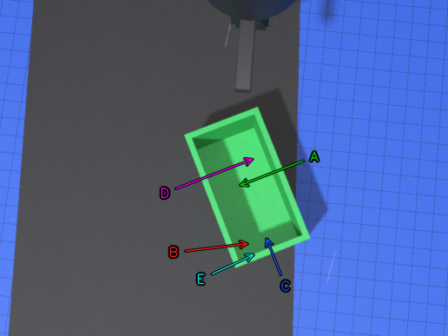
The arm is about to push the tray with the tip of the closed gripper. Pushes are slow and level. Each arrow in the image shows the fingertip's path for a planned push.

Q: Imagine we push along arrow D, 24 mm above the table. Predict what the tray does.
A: It slides, and turns clockwise by about 40° (seen from above).
